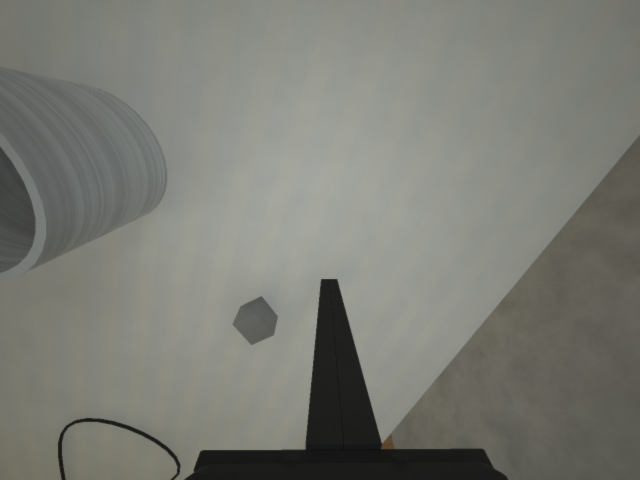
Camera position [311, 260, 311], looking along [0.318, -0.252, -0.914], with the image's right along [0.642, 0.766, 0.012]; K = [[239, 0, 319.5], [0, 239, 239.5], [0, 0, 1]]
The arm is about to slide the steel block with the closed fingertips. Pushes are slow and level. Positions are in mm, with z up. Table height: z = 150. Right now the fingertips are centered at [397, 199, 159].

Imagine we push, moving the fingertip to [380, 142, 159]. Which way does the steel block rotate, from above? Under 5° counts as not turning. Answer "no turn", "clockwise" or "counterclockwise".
counterclockwise
